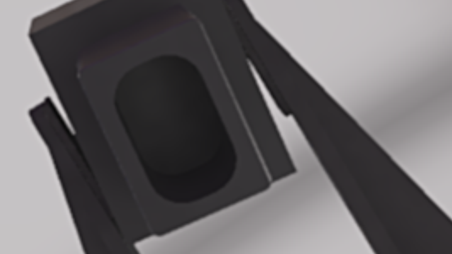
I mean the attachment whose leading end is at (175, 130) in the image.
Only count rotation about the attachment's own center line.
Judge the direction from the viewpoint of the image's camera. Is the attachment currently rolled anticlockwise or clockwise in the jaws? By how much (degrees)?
Clockwise, 7 degrees
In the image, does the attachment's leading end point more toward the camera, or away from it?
Toward
